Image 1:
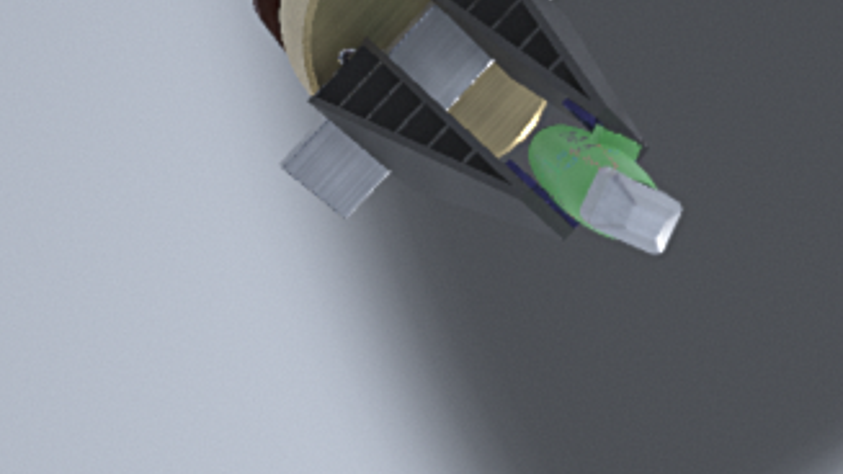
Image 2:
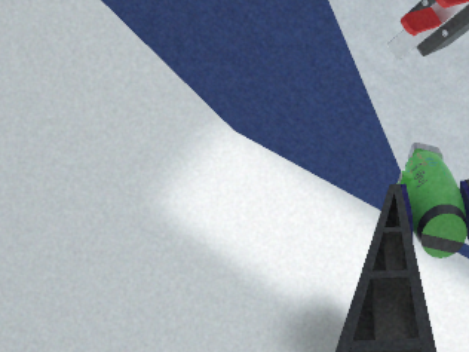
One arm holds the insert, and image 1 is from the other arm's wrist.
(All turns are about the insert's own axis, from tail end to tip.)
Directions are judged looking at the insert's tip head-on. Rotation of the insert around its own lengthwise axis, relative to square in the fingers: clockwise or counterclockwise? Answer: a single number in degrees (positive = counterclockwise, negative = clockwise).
+18
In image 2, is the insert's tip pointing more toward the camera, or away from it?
away
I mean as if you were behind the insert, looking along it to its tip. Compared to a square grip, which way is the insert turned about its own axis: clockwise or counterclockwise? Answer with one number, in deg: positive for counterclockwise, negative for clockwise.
-18
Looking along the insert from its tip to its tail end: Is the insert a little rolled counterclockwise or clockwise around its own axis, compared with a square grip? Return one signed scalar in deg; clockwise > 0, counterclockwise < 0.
-18
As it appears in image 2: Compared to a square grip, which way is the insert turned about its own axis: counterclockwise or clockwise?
clockwise
